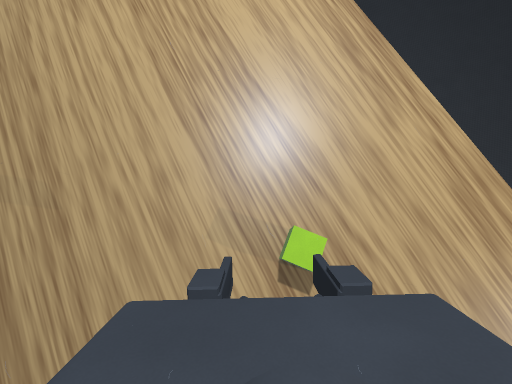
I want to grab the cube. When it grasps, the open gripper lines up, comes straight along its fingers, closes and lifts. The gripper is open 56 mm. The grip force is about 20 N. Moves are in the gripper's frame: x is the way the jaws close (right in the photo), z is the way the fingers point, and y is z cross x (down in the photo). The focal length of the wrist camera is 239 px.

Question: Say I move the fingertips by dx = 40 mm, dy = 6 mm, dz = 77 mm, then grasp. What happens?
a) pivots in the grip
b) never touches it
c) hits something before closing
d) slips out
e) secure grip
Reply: e
